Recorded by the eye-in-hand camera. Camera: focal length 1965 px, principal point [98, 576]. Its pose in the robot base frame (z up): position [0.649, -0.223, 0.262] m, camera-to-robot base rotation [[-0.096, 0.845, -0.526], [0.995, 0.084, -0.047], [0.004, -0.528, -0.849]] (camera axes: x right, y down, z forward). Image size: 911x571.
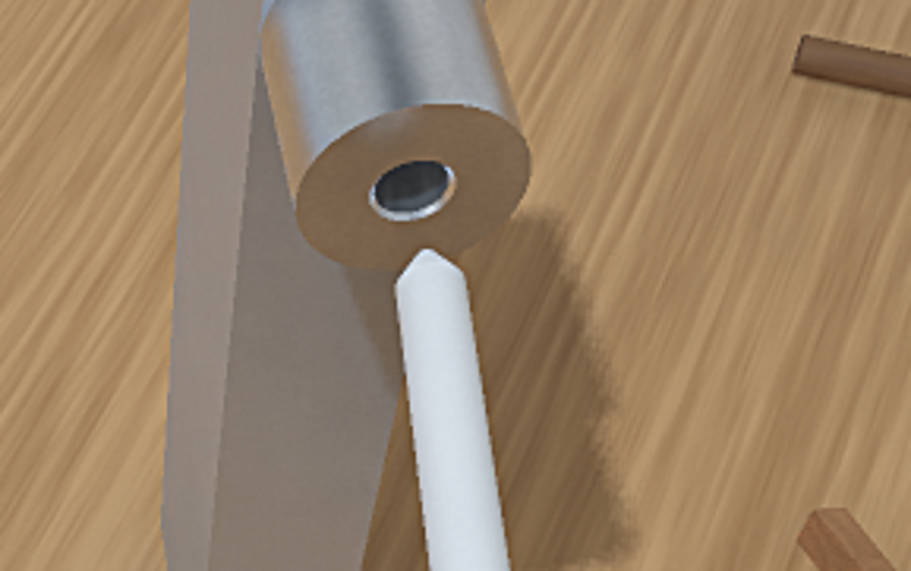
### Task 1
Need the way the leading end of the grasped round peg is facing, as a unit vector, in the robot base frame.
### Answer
[-0.99, -0.10, -0.08]
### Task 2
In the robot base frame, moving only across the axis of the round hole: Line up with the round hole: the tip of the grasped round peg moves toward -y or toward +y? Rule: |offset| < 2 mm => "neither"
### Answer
neither
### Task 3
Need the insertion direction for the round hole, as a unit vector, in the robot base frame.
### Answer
[-0.98, -0.21, 0.00]
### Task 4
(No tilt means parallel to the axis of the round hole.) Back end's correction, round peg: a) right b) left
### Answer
a
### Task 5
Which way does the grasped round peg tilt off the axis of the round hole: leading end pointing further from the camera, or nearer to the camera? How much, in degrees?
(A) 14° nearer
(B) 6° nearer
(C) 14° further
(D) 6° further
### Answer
D
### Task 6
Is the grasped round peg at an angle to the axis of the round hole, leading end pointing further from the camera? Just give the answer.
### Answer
yes
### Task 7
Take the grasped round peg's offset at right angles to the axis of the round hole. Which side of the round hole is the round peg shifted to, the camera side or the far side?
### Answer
The camera side, 1 mm.
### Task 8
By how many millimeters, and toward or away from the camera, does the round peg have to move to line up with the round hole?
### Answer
1 mm away from the camera.
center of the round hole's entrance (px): [412, 191]
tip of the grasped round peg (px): [426, 256]
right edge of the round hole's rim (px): [450, 180]
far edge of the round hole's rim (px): [419, 214]
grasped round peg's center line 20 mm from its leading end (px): [451, 440]
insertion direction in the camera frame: [-0.11, -0.84, 0.52]
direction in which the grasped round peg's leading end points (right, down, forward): [0.00, -0.81, 0.59]
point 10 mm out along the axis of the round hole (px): [436, 279]
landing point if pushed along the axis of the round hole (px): [408, 186]
